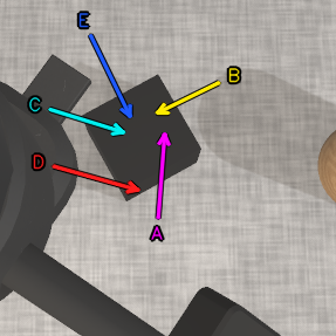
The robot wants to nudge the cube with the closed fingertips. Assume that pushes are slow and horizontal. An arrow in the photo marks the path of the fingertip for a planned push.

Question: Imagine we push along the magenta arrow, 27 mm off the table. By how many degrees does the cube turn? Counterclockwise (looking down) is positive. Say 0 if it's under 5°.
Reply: 24
